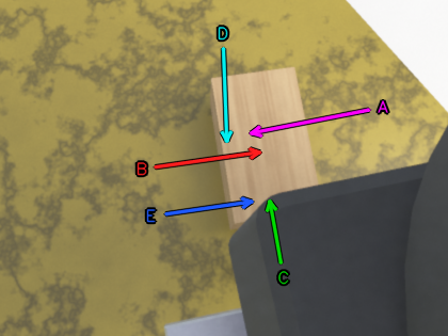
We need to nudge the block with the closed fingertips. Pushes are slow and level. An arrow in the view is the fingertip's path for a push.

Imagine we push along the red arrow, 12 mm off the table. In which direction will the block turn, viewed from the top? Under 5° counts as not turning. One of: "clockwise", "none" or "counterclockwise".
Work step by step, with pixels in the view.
The push goes from (155, 167) to (259, 152).
In the view, it goes mostly right.
The center of mass is at (261, 150).
The push's line passes through the center of mass.
Pushing right, through the center of mass, slides it with almost no turn.
Answer: none
